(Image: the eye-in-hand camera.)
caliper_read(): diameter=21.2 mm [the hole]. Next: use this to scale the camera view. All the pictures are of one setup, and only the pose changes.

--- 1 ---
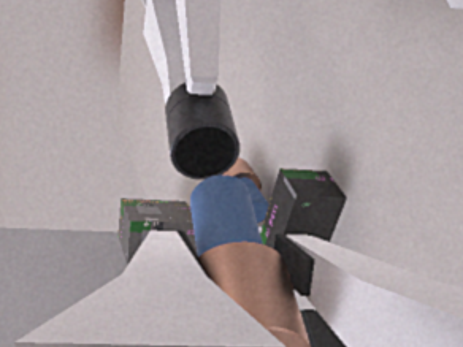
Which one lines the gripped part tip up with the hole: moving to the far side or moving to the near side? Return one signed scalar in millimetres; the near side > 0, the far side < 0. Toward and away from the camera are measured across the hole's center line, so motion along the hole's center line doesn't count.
-4.7
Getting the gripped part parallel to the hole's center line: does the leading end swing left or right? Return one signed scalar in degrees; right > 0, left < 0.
0.0
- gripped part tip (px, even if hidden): (218, 194)
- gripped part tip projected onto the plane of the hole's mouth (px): (207, 140)
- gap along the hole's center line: 28.6 mm

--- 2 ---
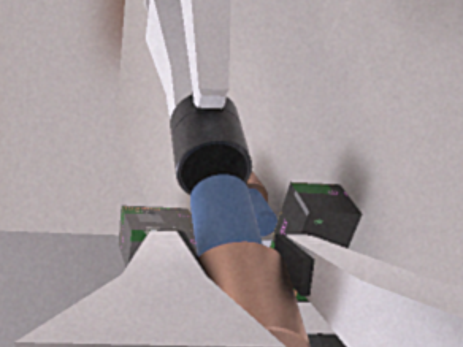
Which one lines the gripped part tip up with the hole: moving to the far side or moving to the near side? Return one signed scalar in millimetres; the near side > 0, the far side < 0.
0.0
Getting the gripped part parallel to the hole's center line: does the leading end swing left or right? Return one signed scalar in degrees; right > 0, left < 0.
0.0
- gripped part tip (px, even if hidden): (218, 194)
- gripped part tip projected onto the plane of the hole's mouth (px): (214, 171)
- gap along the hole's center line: 11.2 mm
